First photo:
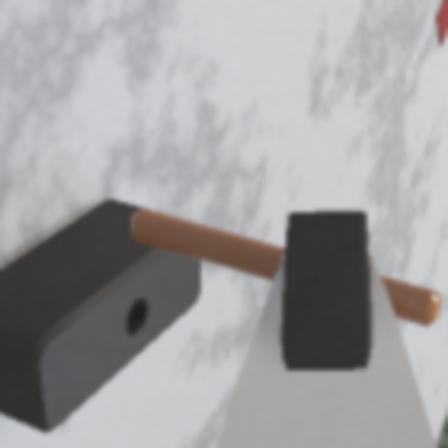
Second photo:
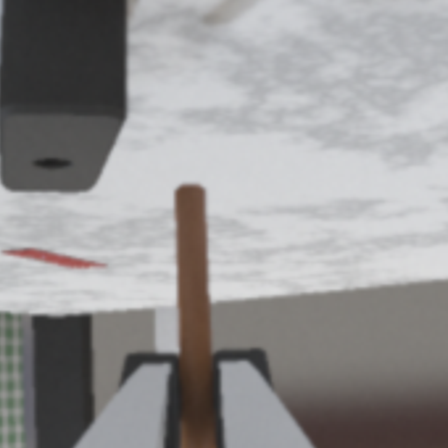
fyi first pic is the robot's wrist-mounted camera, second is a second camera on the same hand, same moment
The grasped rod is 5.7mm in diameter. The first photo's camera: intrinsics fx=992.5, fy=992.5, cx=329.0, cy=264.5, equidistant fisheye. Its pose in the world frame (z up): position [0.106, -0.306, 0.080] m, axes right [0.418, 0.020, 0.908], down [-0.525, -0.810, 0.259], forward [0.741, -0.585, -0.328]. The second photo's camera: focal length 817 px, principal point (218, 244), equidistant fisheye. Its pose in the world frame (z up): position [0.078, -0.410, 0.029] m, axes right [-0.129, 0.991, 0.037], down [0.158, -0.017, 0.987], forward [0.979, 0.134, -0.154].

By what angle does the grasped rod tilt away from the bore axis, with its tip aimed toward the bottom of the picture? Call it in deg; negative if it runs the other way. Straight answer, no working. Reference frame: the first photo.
0
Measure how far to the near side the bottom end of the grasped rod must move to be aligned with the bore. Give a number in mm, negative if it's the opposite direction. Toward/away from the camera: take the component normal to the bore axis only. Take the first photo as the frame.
-19
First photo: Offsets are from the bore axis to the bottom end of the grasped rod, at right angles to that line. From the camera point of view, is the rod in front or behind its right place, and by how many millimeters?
In front, 19 mm
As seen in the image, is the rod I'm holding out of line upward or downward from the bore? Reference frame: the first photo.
upward
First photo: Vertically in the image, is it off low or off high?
High
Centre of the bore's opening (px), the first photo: (137, 317)
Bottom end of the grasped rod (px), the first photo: (137, 223)
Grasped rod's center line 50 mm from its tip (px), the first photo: (421, 306)
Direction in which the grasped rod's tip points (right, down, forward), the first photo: [-0.91, -0.26, 0.33]
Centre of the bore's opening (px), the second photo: (52, 164)
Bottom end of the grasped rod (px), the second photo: (189, 185)
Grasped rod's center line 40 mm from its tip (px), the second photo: (197, 415)
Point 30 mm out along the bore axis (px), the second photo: (53, 332)
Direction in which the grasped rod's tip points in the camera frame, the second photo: [-0.04, -0.99, 0.15]
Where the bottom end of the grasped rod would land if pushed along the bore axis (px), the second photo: (189, 157)
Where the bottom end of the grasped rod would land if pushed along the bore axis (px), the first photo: (112, 216)
